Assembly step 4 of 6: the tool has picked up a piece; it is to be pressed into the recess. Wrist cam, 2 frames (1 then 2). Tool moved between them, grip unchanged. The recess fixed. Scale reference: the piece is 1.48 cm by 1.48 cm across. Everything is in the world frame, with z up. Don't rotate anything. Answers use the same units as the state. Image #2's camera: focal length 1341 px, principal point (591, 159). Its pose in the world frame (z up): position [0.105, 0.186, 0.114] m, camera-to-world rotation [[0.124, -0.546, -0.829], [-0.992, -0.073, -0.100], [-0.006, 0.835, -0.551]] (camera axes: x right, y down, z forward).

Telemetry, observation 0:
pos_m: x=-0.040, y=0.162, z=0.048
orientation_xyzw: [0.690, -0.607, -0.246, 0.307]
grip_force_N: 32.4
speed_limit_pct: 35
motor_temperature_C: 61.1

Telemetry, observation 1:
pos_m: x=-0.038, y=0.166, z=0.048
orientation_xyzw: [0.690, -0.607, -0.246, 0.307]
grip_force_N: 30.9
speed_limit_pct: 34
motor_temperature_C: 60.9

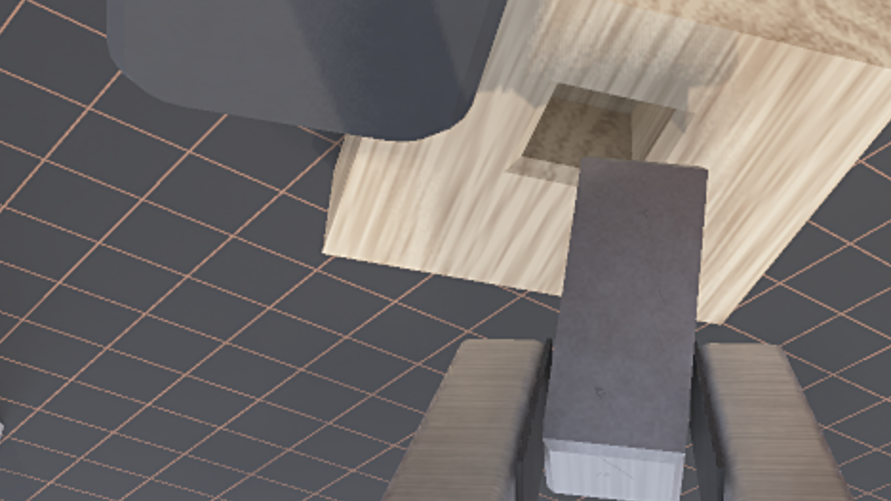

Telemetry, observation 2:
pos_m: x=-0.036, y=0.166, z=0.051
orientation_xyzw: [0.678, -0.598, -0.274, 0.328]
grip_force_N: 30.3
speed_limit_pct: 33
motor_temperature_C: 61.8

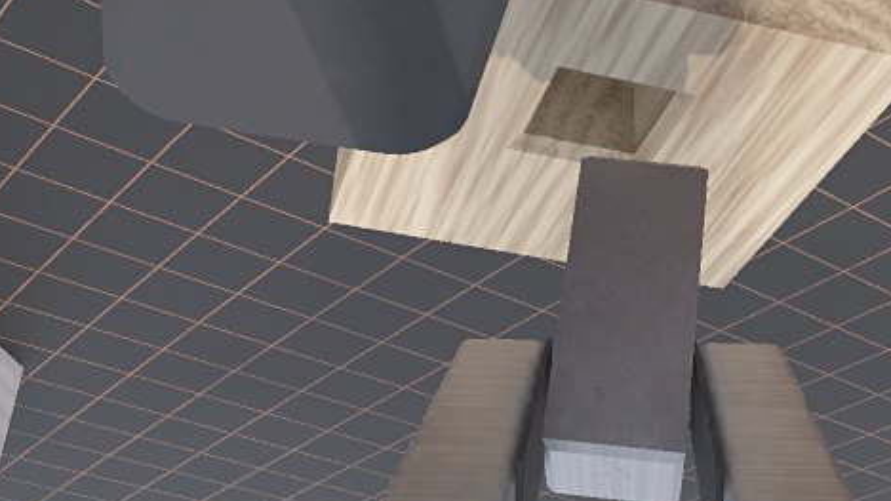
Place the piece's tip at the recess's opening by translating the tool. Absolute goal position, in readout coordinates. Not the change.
x=-0.041, y=0.171, z=0.038

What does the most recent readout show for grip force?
30.3 N

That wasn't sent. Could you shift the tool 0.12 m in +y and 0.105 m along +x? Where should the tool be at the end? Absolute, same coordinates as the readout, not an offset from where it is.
x=0.069, y=0.286, z=0.051
